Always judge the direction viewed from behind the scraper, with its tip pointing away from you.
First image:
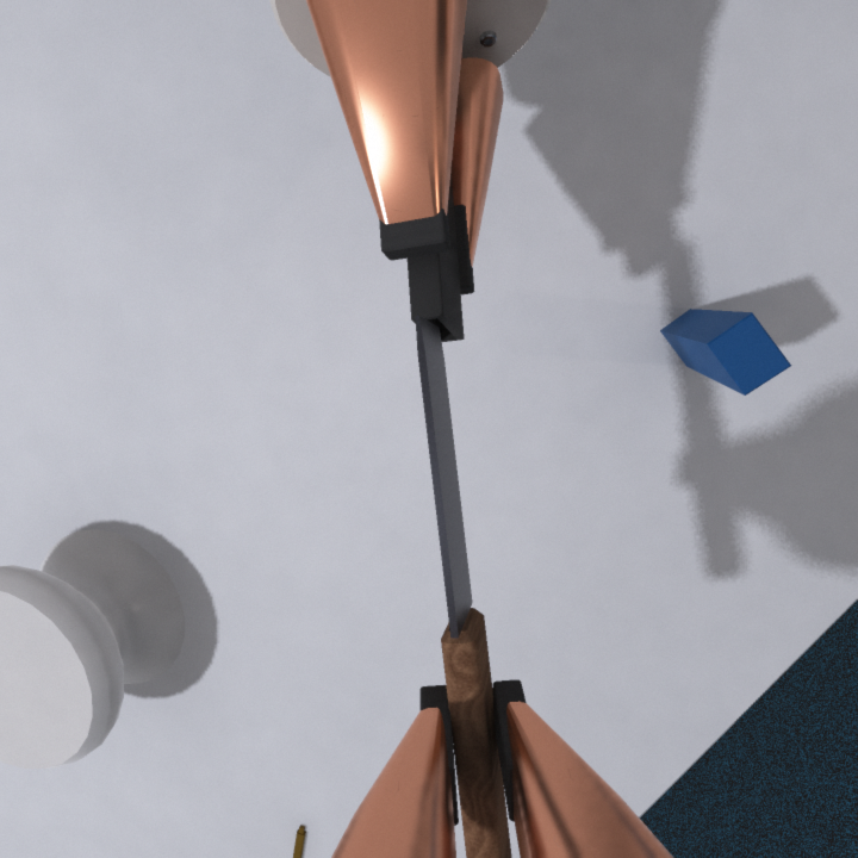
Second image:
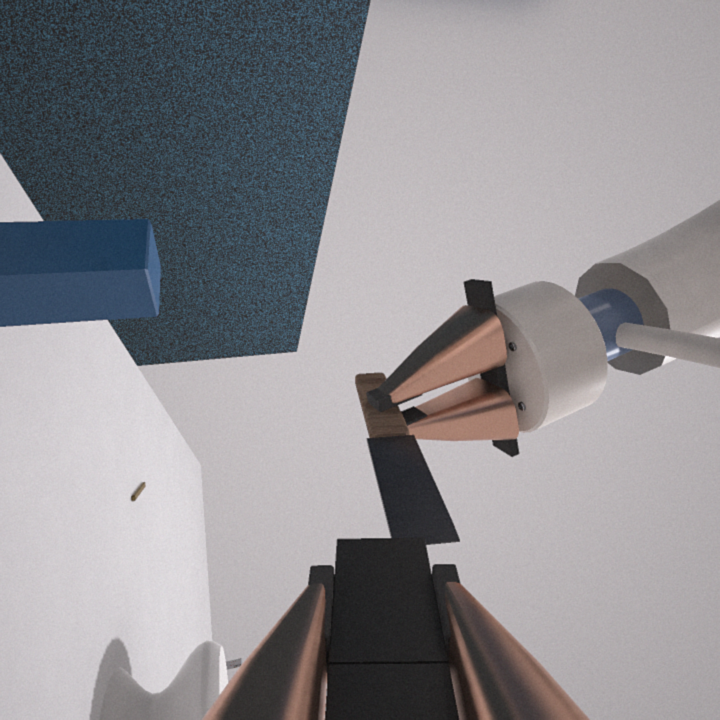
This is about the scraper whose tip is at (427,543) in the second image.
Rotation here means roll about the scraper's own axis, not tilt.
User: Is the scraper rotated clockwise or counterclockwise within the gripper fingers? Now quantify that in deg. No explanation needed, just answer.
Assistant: counterclockwise, 12.4 degrees
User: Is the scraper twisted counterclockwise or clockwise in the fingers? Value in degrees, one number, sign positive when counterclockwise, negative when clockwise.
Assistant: 12.4
